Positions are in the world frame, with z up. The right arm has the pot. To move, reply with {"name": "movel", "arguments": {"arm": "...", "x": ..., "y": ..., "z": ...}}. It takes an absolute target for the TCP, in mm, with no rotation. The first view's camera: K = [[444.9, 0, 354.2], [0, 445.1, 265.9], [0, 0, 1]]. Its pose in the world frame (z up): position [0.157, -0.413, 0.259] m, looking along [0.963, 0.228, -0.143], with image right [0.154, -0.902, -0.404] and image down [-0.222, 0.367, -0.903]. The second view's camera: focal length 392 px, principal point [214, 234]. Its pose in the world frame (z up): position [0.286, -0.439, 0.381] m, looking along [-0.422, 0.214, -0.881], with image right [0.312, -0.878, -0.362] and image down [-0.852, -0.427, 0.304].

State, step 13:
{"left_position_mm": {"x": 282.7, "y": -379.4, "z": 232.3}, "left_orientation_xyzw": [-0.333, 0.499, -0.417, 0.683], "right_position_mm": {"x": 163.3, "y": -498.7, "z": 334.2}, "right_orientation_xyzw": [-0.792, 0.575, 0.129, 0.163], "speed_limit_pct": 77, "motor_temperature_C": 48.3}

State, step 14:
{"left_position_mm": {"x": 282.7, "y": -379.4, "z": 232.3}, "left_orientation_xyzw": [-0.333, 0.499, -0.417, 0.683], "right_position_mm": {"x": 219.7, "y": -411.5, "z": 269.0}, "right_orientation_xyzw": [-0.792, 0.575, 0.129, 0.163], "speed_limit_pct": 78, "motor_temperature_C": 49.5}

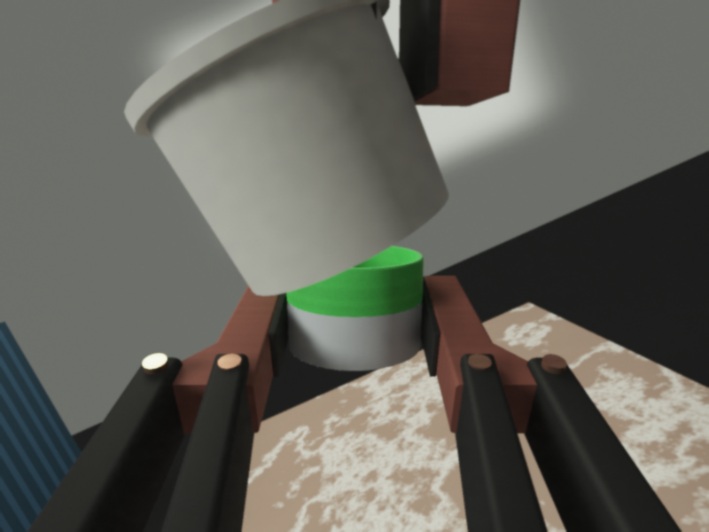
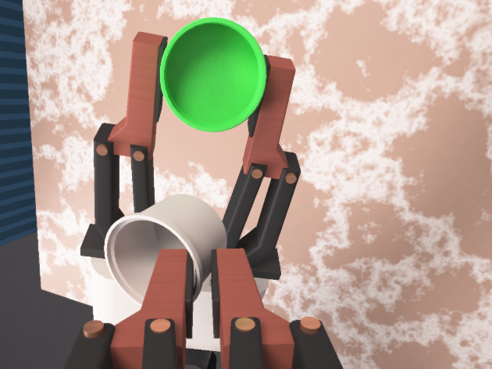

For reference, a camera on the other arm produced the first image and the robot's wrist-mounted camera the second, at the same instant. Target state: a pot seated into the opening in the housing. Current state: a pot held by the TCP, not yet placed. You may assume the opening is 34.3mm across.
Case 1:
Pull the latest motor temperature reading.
49.5 C
